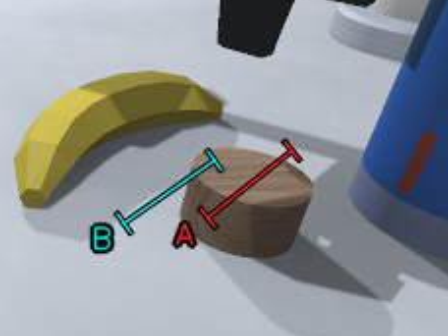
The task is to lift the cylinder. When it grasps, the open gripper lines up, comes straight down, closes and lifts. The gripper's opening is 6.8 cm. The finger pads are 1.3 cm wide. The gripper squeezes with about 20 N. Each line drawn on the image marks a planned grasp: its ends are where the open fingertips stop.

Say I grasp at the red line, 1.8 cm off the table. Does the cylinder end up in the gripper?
Yes
